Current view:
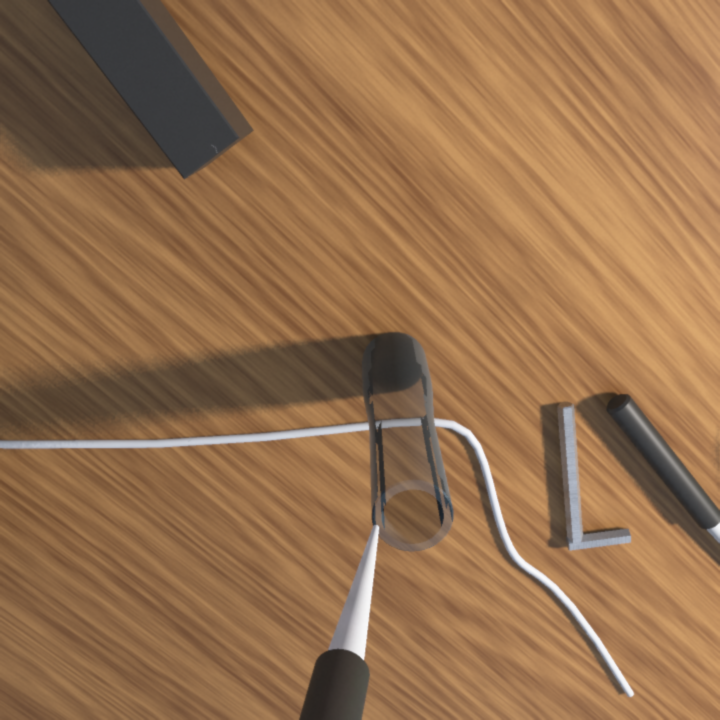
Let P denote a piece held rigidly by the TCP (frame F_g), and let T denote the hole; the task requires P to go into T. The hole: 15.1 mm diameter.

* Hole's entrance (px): (412, 517)
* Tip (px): (375, 527)
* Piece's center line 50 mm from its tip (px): (340, 678)
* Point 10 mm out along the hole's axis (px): (415, 540)
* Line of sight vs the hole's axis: 31°
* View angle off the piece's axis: 33°
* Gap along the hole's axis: 3.4 mm
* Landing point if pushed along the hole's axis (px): (375, 519)

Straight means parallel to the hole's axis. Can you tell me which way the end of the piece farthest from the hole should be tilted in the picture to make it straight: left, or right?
Right

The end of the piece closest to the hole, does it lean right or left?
It leans right.
